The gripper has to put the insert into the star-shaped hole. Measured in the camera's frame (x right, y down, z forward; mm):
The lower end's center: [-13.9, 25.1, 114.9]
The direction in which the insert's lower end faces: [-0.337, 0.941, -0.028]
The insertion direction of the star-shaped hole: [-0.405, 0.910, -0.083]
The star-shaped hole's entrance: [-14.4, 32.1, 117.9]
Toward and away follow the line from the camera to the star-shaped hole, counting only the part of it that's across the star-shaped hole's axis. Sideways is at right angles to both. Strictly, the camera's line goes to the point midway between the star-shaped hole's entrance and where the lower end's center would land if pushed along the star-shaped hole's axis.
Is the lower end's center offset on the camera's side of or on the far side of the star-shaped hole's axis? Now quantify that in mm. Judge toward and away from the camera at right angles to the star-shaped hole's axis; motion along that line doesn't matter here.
Camera's side, 3.5 mm
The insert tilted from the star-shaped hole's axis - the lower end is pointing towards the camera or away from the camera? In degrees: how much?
Away, 3°
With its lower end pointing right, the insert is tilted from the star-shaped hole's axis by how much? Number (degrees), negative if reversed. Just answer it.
4
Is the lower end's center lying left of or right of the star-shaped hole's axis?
Left
